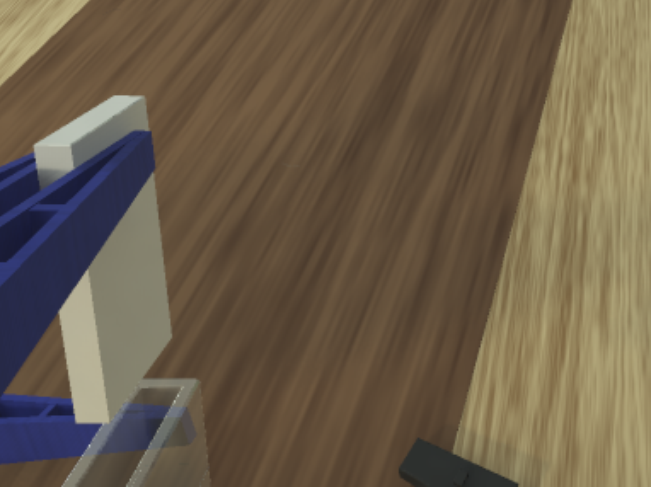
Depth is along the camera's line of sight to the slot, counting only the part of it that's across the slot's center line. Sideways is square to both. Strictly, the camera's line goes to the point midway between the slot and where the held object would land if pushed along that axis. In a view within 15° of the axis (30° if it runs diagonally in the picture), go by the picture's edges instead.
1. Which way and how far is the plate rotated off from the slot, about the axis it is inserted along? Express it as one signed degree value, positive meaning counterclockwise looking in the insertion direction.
-3°
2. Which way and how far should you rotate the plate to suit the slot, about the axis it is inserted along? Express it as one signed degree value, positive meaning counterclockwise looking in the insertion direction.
+3°
